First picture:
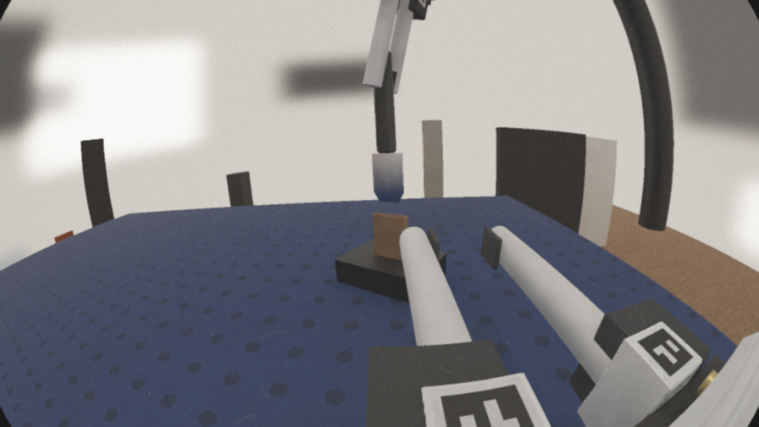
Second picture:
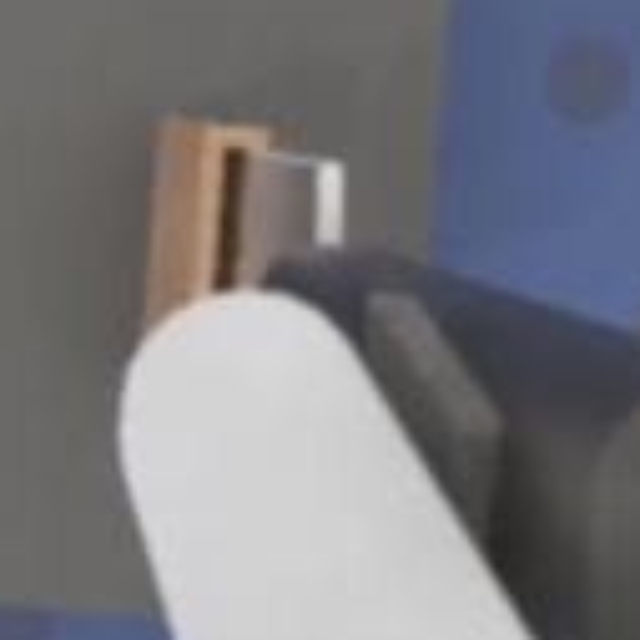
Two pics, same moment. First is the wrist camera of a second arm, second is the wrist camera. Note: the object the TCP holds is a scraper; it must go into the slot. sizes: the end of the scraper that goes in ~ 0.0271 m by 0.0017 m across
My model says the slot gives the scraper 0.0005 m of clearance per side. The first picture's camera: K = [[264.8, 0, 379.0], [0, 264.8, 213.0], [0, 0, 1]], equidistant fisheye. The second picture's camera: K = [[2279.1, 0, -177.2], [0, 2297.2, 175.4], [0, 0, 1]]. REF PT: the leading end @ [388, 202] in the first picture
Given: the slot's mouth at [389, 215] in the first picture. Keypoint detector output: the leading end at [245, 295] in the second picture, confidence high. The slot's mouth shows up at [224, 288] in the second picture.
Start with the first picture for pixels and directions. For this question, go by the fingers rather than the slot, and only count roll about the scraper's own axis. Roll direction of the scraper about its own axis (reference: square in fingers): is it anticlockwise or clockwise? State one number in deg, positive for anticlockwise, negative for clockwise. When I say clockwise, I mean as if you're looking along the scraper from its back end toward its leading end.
0

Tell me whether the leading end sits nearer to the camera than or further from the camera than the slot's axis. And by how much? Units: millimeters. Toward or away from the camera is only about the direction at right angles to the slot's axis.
0 mm

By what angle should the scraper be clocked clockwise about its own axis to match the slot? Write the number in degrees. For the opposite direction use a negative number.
4
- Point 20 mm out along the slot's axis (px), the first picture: [388, 191]
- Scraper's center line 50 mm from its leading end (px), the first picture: [386, 141]
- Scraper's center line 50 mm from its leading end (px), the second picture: [354, 359]
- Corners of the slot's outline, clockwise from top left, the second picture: [223, 144], [250, 146], [226, 432], [199, 429]
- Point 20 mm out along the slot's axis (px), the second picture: [257, 308]
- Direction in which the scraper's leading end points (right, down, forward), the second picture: [0.03, -0.04, 1.00]
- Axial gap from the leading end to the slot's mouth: 11 mm
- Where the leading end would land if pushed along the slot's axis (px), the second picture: [228, 285]
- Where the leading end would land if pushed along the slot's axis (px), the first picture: [389, 214]
